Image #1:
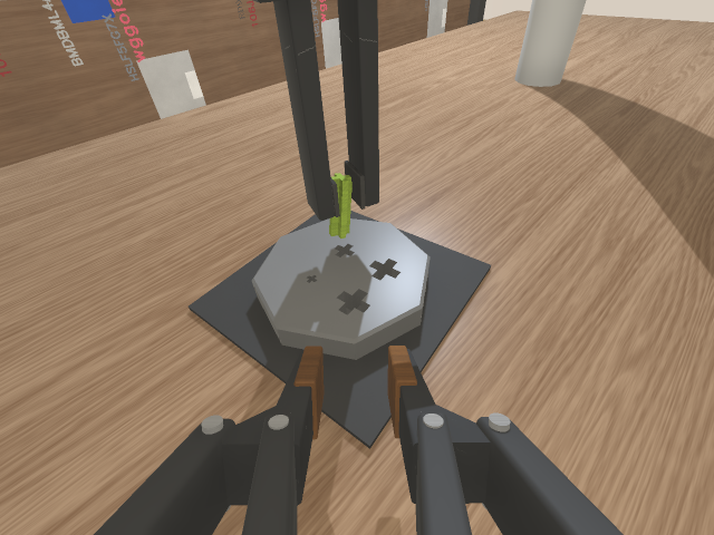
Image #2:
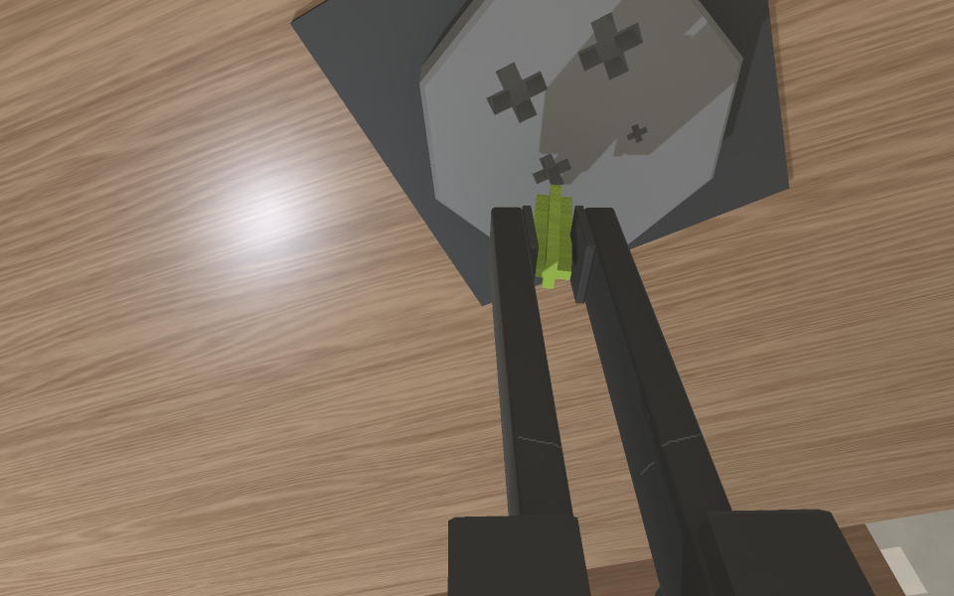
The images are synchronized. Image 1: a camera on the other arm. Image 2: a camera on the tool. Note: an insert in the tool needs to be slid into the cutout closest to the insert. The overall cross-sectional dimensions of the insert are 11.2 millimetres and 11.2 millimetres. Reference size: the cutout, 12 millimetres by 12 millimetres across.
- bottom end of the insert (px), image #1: [339, 233]
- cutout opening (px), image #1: [344, 250]
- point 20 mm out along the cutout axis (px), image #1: [341, 222]
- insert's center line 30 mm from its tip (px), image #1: [341, 183]
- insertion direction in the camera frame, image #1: [0.05, 0.74, 0.67]
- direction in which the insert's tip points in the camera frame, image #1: [-0.05, 0.82, 0.56]
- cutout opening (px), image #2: [551, 171]
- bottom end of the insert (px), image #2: [553, 200]
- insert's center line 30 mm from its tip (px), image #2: [550, 265]
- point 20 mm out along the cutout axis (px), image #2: [560, 205]
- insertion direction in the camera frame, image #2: [-0.04, -0.68, 0.73]
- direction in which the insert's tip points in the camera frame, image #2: [0.12, -0.73, 0.67]
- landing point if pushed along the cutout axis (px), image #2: [550, 185]
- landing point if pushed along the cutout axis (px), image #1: [340, 245]
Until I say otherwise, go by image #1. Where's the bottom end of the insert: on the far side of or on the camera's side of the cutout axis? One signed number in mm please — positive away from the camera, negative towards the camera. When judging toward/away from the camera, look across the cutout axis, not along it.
+4.8
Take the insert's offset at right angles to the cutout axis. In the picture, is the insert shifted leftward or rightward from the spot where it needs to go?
It's shifted leftward.
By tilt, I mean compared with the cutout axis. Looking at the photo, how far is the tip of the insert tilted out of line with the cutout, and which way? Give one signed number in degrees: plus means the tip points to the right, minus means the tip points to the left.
-7°
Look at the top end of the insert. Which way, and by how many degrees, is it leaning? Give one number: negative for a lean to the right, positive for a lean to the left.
-7°
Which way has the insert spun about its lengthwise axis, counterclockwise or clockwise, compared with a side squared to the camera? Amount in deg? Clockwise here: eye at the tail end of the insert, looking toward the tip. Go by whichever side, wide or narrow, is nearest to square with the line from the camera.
counterclockwise, 24°
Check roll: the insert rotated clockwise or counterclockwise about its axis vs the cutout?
clockwise
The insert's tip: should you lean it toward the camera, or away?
away
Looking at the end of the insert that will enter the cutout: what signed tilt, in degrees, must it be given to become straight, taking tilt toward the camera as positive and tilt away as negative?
-8°
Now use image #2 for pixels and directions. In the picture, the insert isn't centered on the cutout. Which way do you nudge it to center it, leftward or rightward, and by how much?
Rightward, 1.6 mm
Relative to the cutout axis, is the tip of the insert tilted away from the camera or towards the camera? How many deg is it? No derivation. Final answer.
towards, 2°
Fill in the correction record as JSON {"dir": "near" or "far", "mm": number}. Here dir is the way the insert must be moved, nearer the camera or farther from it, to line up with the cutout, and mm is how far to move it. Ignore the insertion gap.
{"dir": "near", "mm": 4.8}
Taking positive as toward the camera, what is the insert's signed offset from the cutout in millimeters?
-4.8 mm
